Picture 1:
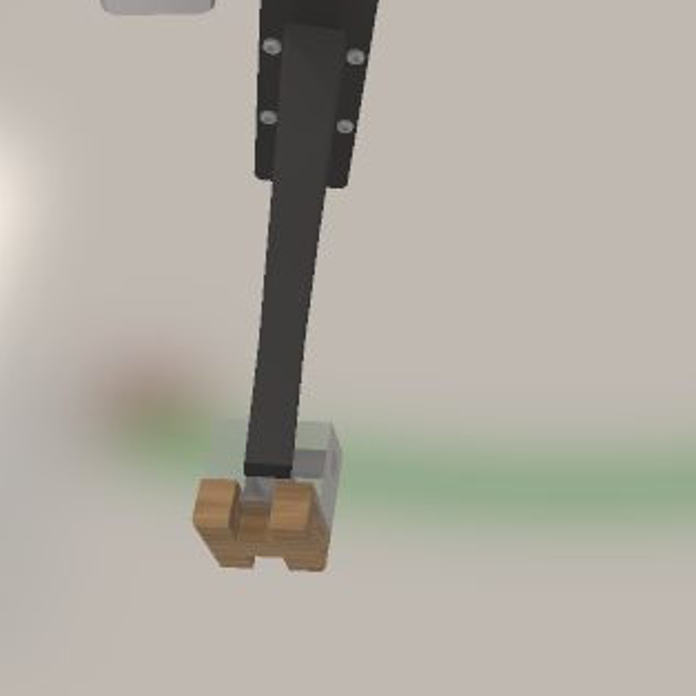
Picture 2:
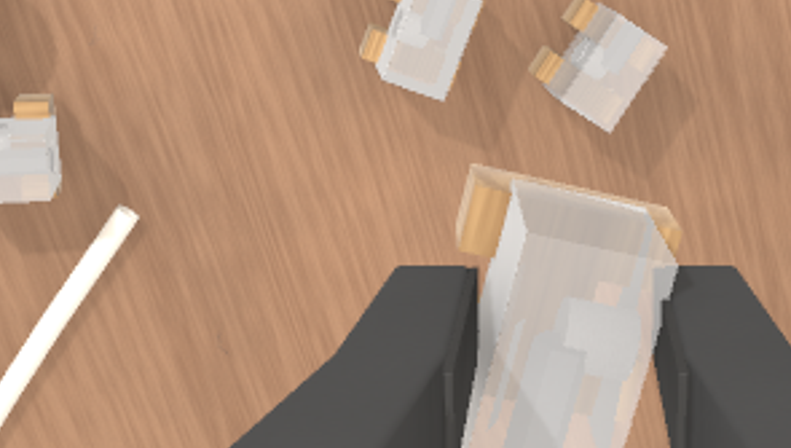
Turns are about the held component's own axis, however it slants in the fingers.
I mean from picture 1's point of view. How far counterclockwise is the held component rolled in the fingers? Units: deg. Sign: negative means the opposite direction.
15

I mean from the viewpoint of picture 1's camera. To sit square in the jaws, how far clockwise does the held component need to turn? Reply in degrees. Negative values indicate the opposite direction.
15

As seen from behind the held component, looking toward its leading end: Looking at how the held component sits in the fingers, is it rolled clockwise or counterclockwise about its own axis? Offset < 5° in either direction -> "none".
Clockwise

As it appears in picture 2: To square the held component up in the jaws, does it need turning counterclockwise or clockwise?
Counterclockwise
